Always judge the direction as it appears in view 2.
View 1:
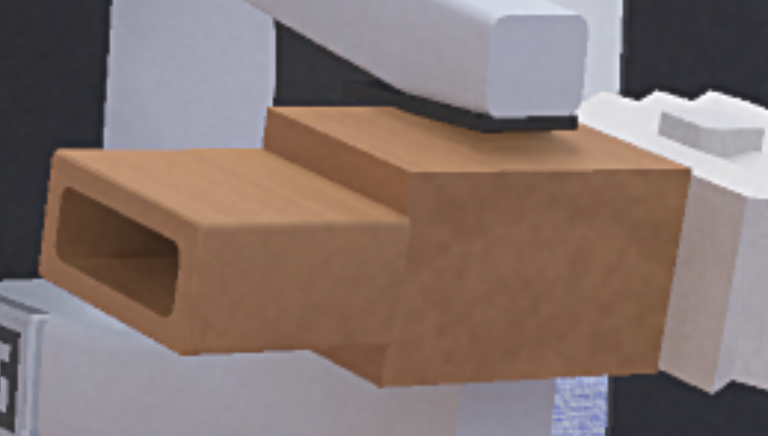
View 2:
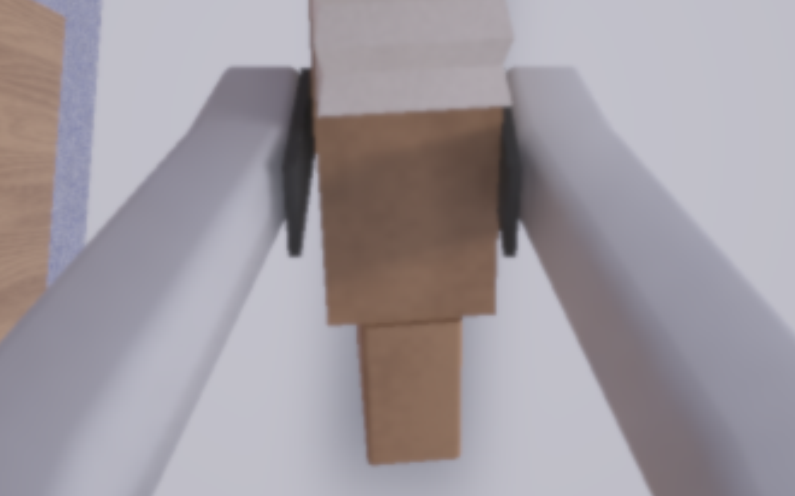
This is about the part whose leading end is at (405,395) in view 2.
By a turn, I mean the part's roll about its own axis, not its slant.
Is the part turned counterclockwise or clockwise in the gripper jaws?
counterclockwise
